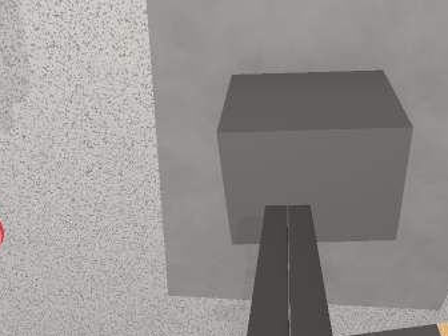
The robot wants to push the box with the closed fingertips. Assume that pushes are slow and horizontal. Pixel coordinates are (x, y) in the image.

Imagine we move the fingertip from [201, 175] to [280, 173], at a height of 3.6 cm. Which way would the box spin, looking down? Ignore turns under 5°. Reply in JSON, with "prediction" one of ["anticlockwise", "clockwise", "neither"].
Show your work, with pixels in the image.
In the image, it goes mostly right.
The center of mass is at [310, 153]. Projected to the push's height, it's at [309, 147].
The push's line passes below the center of mass.
Pushing right, below the center of mass, turns it counterclockwise.
Answer: {"prediction": "anticlockwise"}
